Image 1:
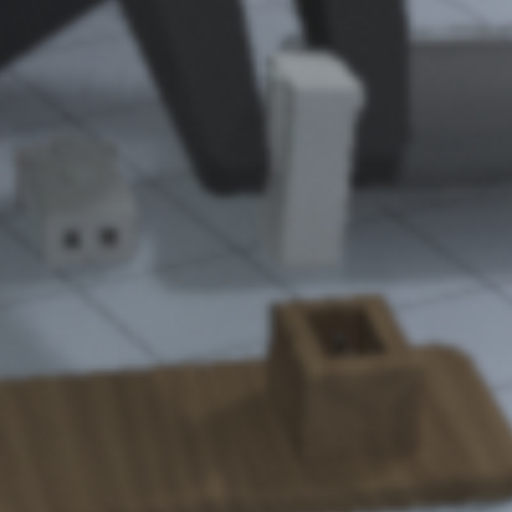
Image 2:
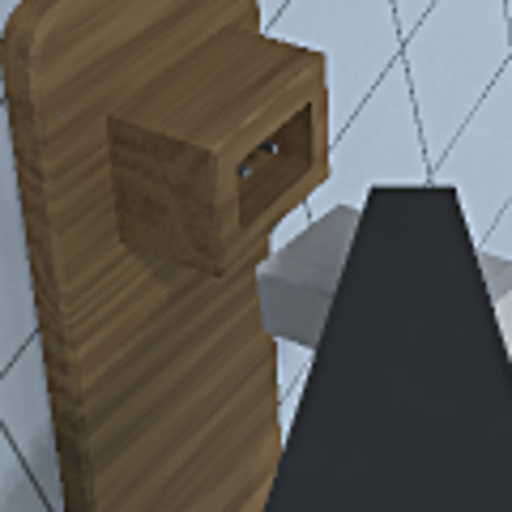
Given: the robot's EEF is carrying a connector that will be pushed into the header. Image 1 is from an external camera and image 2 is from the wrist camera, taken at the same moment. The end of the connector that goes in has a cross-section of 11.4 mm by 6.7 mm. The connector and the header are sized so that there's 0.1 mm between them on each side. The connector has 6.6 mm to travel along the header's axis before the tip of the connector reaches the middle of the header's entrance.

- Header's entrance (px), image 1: [345, 332]
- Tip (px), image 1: [297, 251]

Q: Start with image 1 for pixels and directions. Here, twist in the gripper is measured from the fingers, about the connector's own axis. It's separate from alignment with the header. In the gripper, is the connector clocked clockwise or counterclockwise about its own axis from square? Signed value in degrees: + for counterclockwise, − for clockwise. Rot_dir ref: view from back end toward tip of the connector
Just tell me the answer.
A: 0
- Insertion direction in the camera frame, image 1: [-0.01, 0.79, 0.62]
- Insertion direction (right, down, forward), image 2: [-0.87, -0.29, 0.41]

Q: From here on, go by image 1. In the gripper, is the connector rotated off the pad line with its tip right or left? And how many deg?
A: Left, 5°
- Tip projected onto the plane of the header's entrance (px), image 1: [295, 307]

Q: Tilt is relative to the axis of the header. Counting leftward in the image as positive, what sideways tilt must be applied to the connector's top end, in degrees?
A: 3°
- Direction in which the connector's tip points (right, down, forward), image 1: [-0.07, 0.85, 0.52]
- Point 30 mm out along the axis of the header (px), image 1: [359, 67]

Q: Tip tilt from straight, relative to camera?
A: 7° toward the camera.

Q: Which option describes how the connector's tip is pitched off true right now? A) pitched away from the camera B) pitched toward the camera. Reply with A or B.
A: B
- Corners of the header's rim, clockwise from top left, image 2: [236, 164], [311, 99], [313, 166], [240, 232]
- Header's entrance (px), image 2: [276, 165]
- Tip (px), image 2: [301, 266]
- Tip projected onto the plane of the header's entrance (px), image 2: [235, 242]
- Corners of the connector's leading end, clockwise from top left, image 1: [255, 234], [315, 234], [340, 269], [279, 269]

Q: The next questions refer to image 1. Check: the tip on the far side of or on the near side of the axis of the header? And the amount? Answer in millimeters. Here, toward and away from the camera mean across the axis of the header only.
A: Far side, 5 mm

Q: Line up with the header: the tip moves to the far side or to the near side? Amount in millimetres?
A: Near side, 5 mm
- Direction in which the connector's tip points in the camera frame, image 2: [-0.80, -0.27, 0.53]
